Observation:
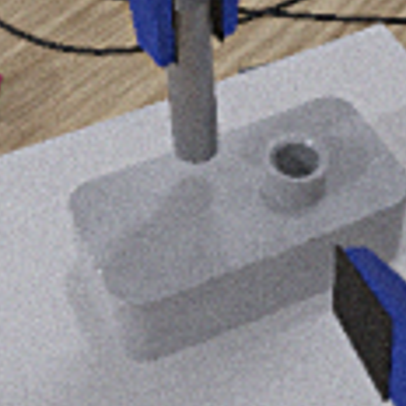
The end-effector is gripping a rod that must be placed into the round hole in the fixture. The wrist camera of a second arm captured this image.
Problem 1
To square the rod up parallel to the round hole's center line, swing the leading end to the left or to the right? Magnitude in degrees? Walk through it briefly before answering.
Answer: Leading end at [196, 146]
30 mm back along its center line: [189, 63]
If it were straight, that would be at [193, 65]
The difference has a component of 3.9 px to the left
At about 4.07 px/mm, that's 3.9 / 4.07 = 1.0 mm
Its rear end leans asin(1.0 / 30) = 2° that way, so its leading end points to the right
Answer: 2° left
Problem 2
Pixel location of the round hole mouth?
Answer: [296, 157]
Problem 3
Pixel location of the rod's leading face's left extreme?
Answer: [173, 147]
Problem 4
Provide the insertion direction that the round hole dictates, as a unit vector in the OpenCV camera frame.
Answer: [0.07, 0.80, 0.60]
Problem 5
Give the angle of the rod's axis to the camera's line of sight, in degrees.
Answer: 43
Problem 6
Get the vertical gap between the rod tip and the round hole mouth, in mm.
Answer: 4.1
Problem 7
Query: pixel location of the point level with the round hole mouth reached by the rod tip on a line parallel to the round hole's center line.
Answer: [196, 157]
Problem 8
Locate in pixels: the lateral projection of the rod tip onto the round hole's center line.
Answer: [297, 147]
